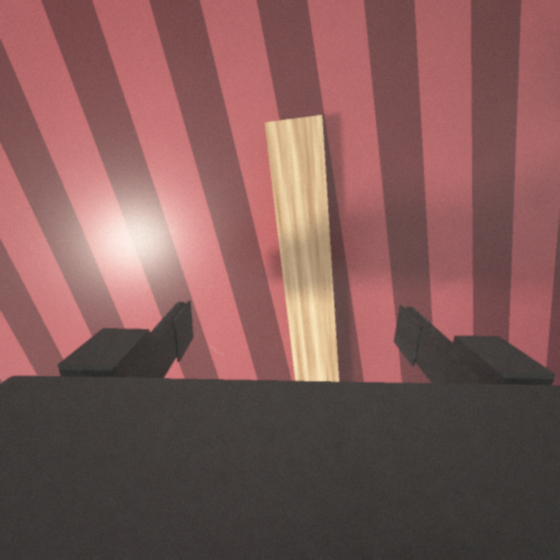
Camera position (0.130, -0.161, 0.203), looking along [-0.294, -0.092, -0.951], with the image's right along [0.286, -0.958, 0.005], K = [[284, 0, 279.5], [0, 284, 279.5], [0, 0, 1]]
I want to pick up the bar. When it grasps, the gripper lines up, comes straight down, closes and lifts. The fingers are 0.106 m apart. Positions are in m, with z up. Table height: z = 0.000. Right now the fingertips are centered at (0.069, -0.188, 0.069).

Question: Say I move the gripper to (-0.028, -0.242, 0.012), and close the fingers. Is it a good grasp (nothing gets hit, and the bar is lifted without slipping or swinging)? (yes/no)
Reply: no

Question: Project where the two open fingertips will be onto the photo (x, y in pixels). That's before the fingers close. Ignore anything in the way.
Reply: (254, 407) and (381, 409)

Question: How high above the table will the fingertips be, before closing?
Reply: 0.012 m
